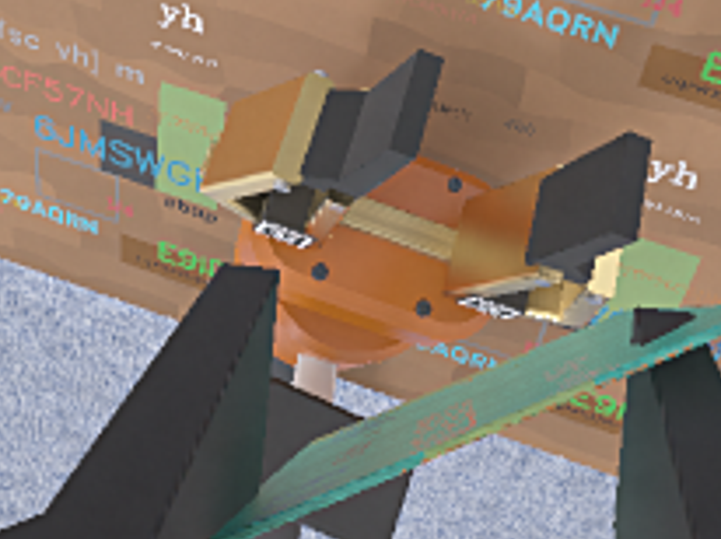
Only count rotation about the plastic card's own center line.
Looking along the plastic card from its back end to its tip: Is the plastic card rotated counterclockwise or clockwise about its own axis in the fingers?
counterclockwise
